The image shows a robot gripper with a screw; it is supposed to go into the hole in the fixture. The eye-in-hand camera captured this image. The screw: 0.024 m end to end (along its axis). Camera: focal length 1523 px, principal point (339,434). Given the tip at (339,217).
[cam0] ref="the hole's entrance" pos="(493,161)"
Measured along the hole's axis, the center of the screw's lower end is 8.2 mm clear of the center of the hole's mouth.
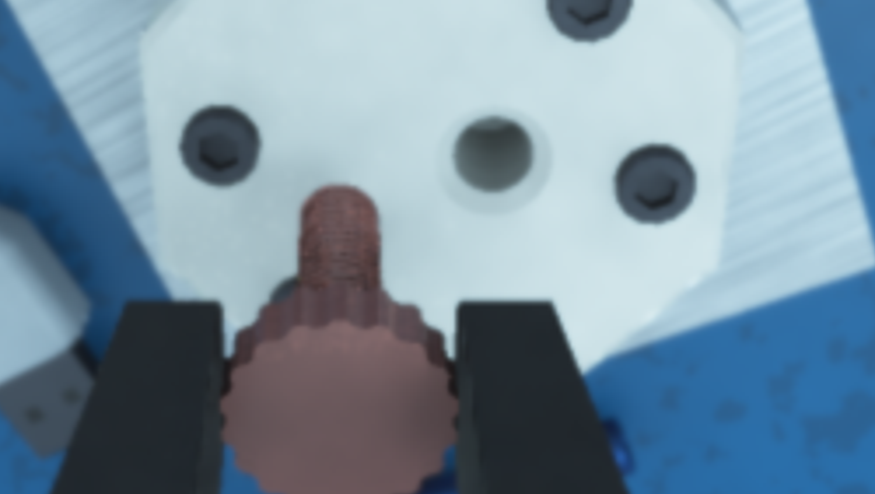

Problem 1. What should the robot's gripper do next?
Tilt the screw's back end 3° left and 5° toward the camera, pivoting on its tip. Move the screw 11.2 mm right and 1.1 mm toward the camera. Then guide it straight in.

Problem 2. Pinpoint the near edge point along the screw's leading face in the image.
(339,181)

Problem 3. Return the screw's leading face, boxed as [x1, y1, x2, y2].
[299, 182, 379, 252]

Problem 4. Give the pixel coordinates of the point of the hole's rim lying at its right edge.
(535,162)

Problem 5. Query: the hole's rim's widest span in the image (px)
83

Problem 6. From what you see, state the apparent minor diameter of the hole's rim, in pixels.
76

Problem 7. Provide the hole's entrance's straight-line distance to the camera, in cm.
11.8 cm

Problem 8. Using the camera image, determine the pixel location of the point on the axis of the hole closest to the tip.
(496,207)

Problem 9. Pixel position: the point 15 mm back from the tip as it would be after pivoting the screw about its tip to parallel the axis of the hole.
(326,318)

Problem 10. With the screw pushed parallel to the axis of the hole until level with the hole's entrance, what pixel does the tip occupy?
(345,171)
